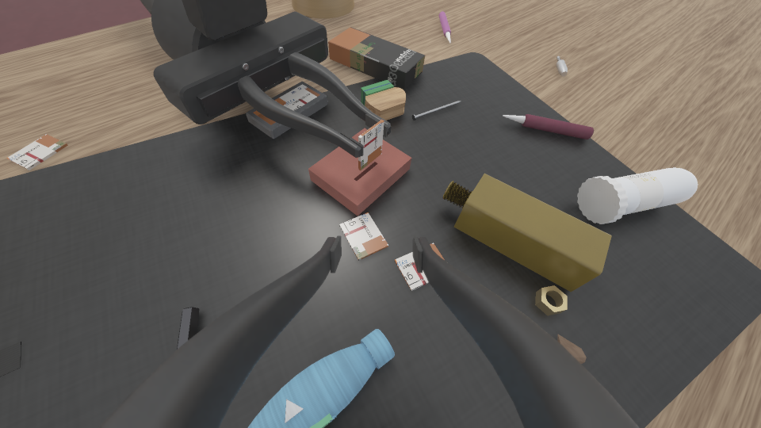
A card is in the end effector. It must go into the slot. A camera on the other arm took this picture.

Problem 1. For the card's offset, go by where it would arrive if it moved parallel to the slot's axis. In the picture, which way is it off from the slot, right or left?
right
